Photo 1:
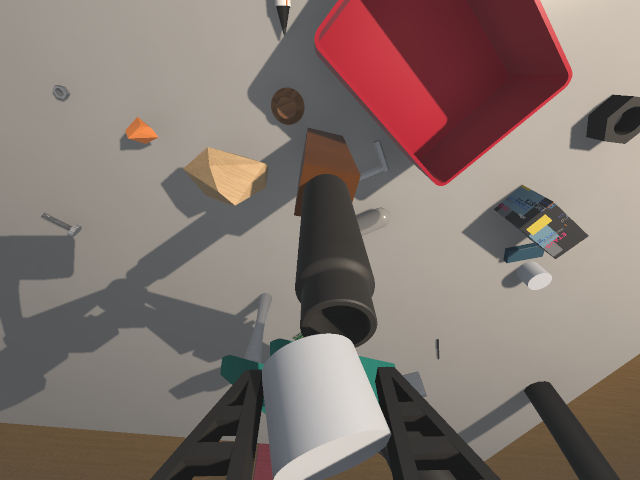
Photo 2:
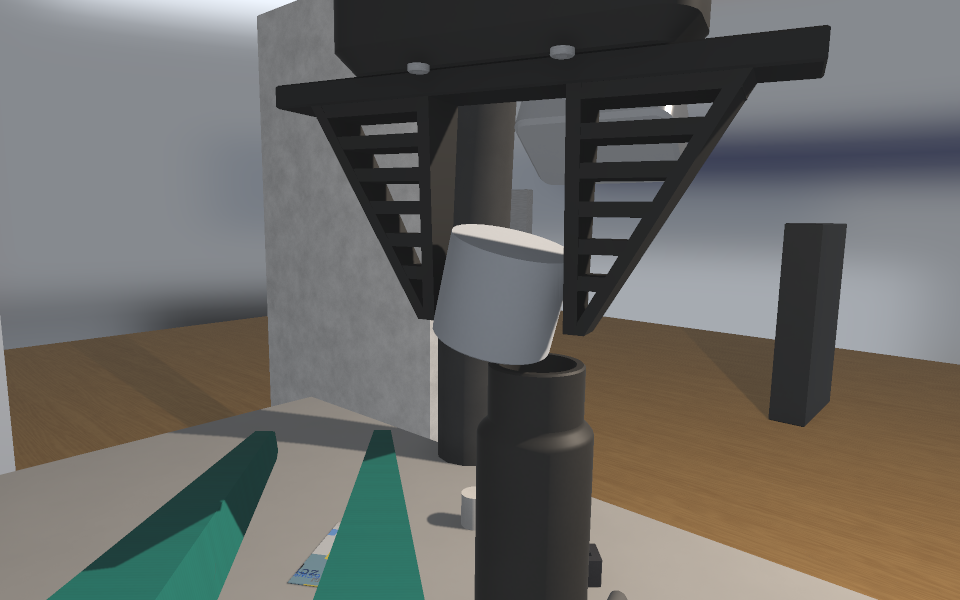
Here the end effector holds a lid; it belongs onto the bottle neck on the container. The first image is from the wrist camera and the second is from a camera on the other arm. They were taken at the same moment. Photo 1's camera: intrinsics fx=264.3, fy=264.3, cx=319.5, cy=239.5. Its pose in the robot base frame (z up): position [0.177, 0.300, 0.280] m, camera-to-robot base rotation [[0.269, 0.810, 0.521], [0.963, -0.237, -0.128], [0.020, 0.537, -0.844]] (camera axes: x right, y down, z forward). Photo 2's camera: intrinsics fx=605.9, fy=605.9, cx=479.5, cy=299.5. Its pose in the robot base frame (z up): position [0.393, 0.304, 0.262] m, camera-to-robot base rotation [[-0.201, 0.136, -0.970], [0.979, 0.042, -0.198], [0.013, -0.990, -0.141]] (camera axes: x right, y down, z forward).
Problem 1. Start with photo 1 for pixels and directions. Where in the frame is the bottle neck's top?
[338, 328]
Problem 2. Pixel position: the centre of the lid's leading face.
[309, 362]
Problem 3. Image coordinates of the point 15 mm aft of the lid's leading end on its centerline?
[323, 416]
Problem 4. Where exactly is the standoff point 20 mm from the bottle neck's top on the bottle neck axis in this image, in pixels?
[345, 393]
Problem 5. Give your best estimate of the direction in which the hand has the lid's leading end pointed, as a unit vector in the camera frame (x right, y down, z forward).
[-0.28, -0.58, 0.77]
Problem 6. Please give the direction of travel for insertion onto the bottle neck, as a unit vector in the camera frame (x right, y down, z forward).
[-0.02, -0.54, 0.84]
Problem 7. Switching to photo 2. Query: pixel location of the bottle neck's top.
[536, 362]
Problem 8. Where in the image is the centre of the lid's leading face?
[490, 337]
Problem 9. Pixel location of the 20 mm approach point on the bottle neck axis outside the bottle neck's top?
[538, 283]
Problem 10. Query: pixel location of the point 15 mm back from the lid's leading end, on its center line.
[504, 280]
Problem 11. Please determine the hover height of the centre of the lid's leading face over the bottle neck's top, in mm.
6.7
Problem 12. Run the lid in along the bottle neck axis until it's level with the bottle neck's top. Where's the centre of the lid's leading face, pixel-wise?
[490, 364]
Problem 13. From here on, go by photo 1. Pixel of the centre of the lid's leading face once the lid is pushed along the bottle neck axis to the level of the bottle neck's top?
[309, 343]
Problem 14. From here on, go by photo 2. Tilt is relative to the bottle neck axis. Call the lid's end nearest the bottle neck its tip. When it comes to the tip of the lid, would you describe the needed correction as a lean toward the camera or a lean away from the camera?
Toward
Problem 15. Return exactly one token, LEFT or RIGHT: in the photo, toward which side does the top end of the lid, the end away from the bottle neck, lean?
RIGHT
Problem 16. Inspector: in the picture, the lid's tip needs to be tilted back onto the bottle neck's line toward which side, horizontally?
Right
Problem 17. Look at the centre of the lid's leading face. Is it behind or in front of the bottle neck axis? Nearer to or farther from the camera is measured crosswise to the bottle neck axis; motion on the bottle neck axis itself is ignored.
In front
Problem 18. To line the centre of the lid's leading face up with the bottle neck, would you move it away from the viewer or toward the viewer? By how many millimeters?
3.2 mm away
